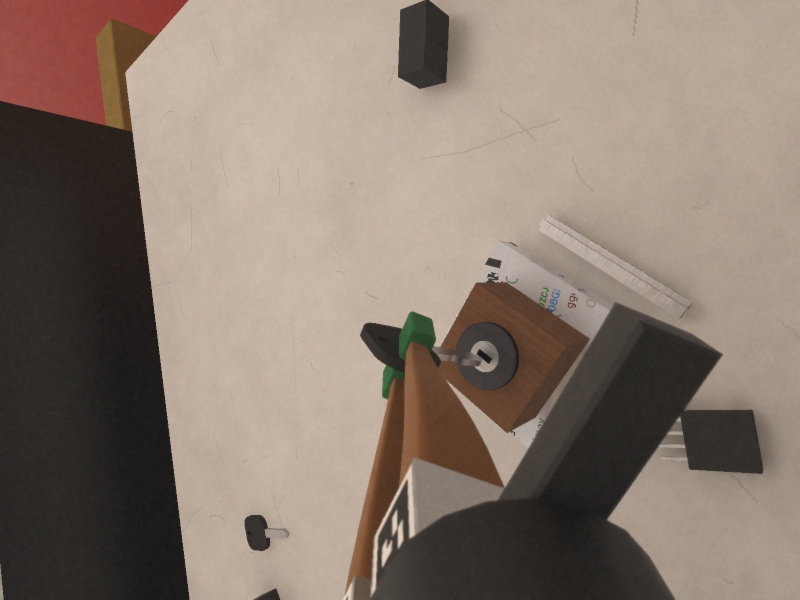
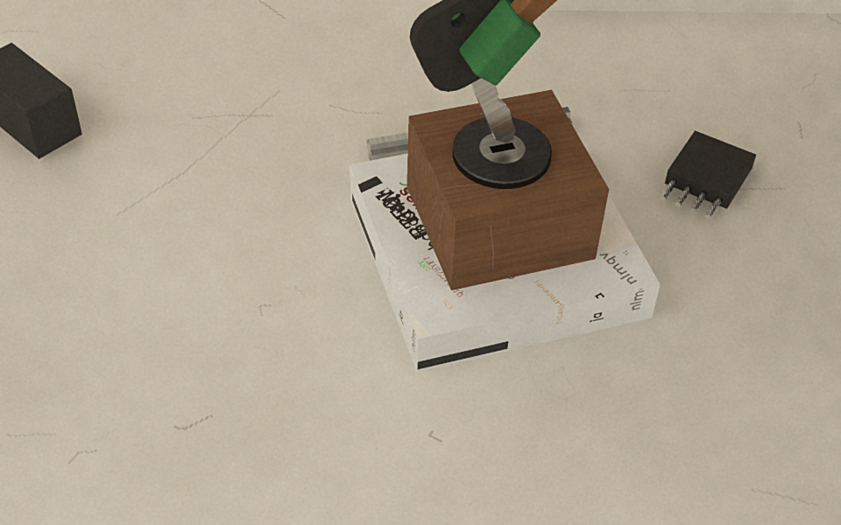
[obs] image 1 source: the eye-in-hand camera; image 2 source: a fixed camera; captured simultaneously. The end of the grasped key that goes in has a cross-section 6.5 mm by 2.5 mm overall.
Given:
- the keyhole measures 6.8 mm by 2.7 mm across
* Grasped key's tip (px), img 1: [480, 360]
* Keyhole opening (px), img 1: [484, 356]
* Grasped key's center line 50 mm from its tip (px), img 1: [373, 343]
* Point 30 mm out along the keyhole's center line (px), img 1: [443, 366]
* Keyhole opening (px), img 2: [502, 147]
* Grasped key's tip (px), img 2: [507, 138]
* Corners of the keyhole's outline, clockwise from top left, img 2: [489, 146], [512, 142], [515, 148], [492, 153]
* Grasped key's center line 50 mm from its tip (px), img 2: [451, 5]
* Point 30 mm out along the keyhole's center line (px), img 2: [511, 61]
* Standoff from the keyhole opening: 3.9 mm
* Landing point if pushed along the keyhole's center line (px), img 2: [506, 149]
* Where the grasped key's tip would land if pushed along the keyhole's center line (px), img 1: [485, 359]
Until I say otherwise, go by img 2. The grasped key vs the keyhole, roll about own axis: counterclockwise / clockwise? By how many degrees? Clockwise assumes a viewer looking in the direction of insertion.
Counterclockwise, 5 degrees
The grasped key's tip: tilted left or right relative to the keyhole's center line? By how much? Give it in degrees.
Right, 20 degrees
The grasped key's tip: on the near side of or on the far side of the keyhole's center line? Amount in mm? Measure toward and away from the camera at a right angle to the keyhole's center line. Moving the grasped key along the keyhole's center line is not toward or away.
Near side, 0.4 mm
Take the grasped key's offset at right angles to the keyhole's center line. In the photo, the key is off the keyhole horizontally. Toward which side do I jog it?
The left side
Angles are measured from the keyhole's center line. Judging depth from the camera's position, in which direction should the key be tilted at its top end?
Away from the camera's position
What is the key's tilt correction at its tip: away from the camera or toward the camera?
The tip needs 8° toward the camera.
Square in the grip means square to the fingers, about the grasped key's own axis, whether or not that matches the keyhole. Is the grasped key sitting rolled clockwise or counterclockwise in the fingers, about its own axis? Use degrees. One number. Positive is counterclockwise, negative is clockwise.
0
